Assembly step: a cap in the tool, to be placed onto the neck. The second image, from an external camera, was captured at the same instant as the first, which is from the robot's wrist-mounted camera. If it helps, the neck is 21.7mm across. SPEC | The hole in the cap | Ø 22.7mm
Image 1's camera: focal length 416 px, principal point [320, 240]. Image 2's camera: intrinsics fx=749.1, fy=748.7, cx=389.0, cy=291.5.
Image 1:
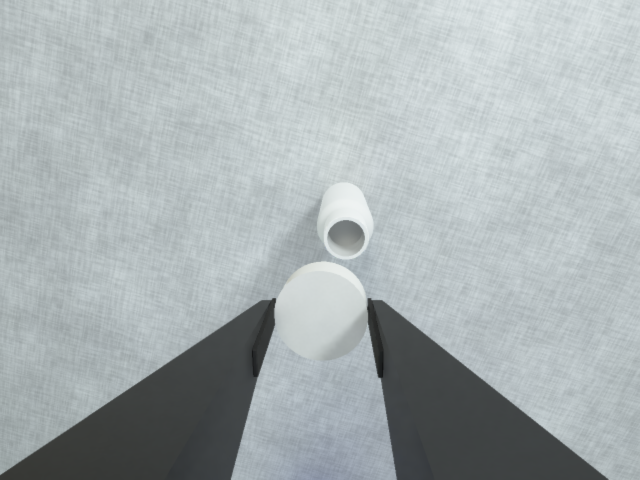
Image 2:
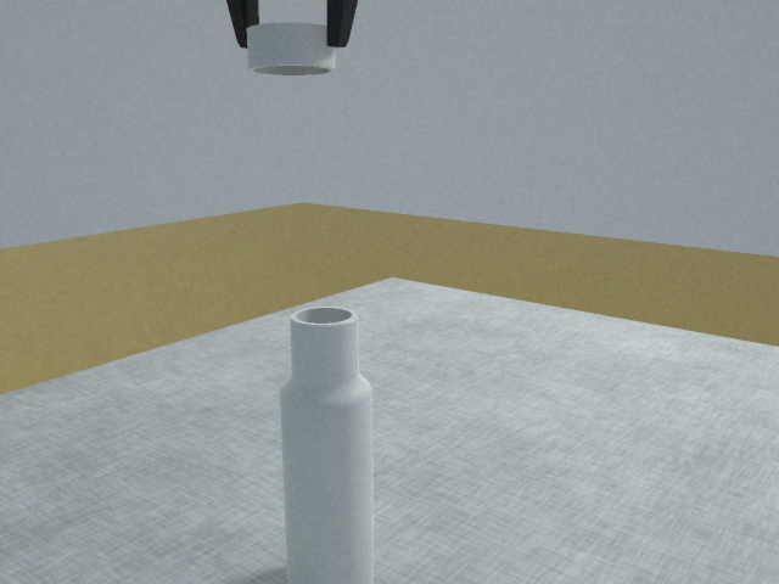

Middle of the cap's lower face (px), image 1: [323, 303]
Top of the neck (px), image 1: [345, 238]
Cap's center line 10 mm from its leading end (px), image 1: [321, 314]
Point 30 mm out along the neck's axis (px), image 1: [347, 257]
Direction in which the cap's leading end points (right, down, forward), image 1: [0.08, -0.17, 0.98]
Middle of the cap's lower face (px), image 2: [292, 70]
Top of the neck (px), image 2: [324, 315]
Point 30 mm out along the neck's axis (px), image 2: [321, 221]
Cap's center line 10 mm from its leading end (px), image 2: [291, 35]
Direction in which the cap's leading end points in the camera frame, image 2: [0.01, 0.99, 0.17]
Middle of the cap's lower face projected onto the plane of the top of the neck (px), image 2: [300, 313]
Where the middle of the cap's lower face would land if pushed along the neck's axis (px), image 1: [329, 240]
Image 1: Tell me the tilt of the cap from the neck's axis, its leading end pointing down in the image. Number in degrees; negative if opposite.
5
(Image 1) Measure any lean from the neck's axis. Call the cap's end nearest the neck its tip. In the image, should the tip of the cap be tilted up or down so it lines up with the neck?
up
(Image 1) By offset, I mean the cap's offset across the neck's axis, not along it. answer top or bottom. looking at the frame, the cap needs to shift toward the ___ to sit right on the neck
top
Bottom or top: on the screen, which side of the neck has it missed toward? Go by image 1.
bottom
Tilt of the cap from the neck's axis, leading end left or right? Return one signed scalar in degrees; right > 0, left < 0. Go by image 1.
2
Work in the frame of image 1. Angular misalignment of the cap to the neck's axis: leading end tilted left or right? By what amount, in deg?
2 deg right
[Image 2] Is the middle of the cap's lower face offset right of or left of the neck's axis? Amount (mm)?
7.4 mm left
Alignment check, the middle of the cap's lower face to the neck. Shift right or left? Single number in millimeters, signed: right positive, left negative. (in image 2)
7.4
